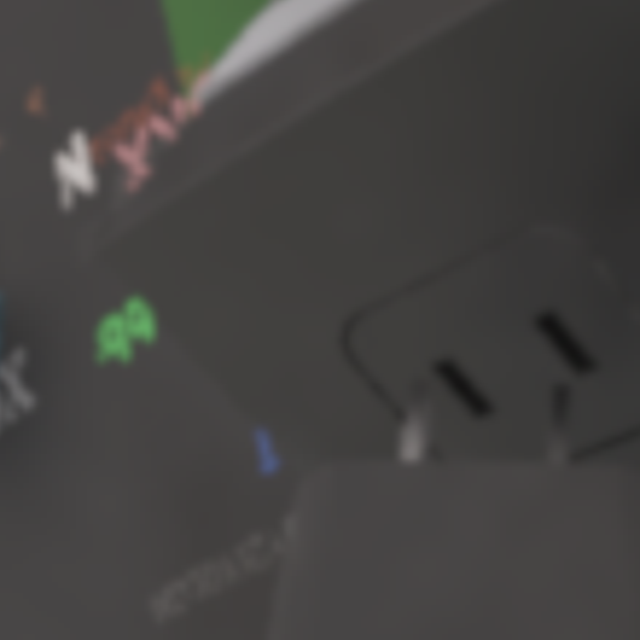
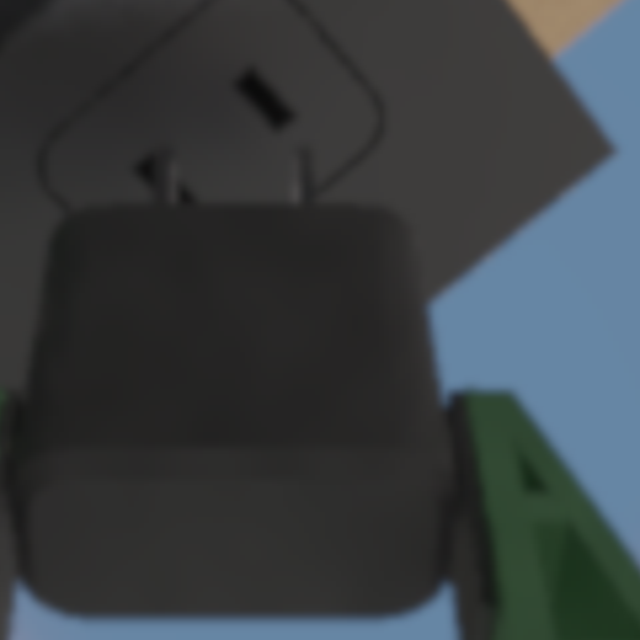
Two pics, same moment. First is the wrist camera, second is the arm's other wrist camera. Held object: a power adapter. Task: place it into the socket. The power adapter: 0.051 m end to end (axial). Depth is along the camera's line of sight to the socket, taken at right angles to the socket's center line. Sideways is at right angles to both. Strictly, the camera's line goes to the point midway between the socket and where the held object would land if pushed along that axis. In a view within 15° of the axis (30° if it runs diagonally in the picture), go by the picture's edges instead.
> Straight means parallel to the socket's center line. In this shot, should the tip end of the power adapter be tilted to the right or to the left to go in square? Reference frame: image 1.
It should be tilted to the right.

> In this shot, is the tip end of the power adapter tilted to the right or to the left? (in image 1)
It's tilted to the left.

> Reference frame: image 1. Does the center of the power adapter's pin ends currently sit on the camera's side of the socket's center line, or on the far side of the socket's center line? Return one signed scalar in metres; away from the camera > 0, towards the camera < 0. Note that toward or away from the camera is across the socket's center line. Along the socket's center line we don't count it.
0.000

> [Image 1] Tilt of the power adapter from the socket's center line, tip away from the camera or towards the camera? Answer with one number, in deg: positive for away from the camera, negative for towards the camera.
+10

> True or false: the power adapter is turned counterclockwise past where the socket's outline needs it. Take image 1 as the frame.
False
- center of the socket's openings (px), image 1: (513, 366)
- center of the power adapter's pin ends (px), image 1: (490, 406)
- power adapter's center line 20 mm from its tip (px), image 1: (480, 547)
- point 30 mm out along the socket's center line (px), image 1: (410, 587)
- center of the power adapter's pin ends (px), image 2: (234, 172)
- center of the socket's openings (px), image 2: (214, 142)
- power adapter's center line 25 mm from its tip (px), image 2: (233, 328)
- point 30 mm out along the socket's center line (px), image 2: (304, 289)
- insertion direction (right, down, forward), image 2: [-0.25, -0.59, 0.76]
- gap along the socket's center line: 0.007 m
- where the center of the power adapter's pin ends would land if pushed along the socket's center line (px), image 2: (216, 145)
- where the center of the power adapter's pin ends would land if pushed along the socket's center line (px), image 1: (511, 363)

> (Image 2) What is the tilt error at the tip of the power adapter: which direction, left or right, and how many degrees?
Right, 15°

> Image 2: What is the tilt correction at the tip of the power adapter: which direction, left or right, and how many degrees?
Left, 15°
